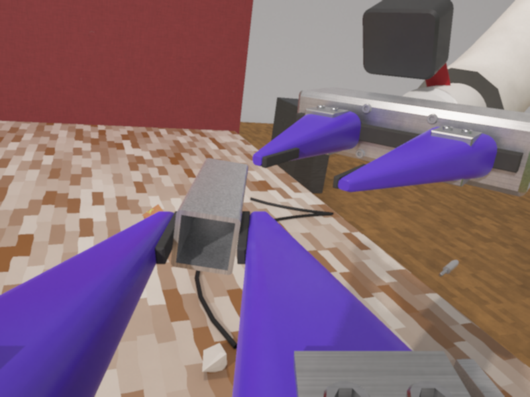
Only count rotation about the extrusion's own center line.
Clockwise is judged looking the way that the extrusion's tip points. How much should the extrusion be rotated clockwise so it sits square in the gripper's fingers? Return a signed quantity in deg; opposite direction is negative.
-10
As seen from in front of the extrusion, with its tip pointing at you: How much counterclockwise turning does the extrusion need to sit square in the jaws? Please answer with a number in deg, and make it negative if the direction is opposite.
-10
